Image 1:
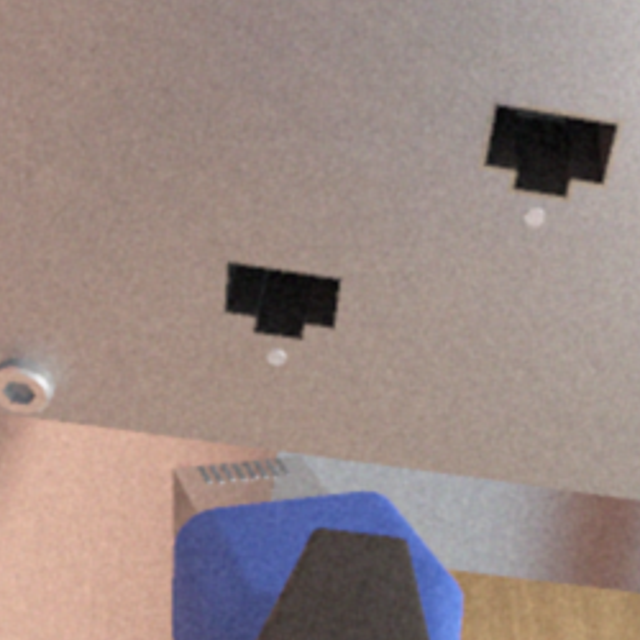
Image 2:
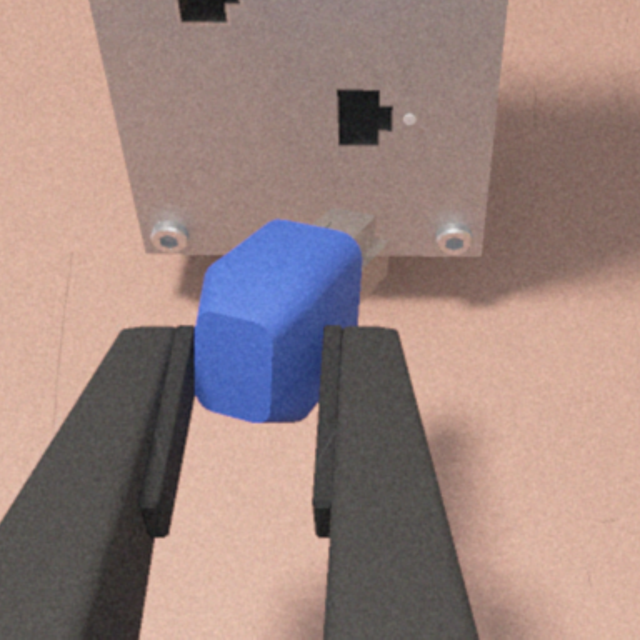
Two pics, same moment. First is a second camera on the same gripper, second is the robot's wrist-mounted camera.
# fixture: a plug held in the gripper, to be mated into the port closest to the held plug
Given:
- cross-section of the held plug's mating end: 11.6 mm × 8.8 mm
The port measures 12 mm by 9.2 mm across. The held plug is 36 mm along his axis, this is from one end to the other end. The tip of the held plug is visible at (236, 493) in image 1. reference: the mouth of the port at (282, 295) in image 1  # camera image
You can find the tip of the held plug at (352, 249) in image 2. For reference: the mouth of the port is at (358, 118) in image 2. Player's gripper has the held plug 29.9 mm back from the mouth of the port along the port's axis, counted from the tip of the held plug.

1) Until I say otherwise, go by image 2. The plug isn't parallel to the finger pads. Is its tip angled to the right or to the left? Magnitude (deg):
Right, 19 degrees

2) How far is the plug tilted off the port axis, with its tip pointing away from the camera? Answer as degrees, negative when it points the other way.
23

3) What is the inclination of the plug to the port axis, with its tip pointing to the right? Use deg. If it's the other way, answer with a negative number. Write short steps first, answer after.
Tip at (352, 249)
30 mm back along its center line: (256, 344)
If it were straight, that would be at (344, 435)
The difference has a component of 90.7 px to the left
At about 8.74 px/mm, that's 90.7 / 8.74 = 10.4 mm
Its tail end leans asin(10.4 / 30) = 20° that way, so its tip points to the right
Final answer: 20

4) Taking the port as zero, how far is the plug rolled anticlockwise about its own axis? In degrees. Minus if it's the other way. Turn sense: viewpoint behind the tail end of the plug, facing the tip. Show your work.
Across its tip, its midline runs from (323, 243) to (381, 254)
Matched to the port, that would run from (323, 242) to (381, 255)
So it's rolled about 1° anticlockwise
Final answer: 1

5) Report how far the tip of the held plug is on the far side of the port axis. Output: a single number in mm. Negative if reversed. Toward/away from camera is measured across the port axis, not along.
0.1

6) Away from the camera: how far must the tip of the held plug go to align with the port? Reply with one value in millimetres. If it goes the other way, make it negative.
-0.1
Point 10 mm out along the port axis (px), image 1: (268, 355)
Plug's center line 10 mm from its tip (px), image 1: (267, 544)
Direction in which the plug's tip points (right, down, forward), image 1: [-0.44, -0.36, 0.83]
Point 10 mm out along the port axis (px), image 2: (357, 157)
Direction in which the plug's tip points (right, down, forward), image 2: [0.33, -0.26, 0.91]
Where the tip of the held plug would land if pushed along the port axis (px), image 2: (357, 118)
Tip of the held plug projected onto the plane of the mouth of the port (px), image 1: (281, 294)
